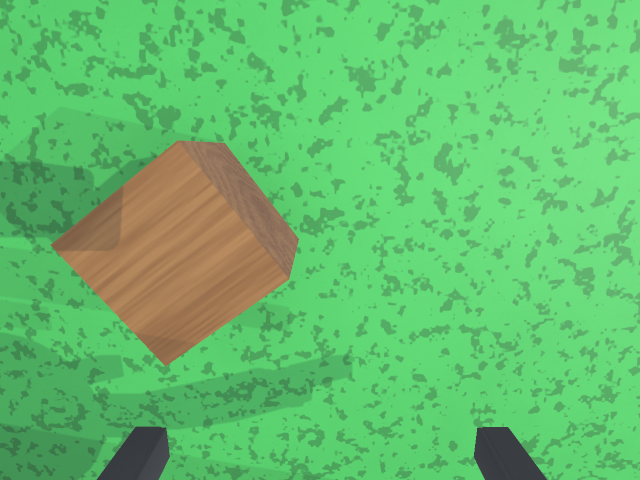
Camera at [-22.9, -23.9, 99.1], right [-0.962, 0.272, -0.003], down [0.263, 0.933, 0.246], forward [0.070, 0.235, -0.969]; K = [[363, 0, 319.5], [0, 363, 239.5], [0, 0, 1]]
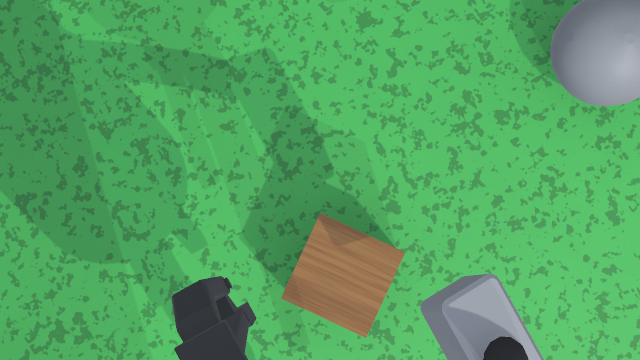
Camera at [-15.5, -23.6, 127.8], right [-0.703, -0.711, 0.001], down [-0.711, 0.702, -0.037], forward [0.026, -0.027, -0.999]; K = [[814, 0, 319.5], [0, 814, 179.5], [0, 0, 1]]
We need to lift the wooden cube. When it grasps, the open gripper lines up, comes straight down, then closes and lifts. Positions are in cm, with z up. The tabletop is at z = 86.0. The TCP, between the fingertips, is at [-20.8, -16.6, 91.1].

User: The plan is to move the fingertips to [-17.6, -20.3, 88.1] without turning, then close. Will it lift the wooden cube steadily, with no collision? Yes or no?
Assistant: No

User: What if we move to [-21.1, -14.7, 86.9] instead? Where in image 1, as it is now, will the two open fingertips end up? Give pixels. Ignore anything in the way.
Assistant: [235, 394] and [445, 394]
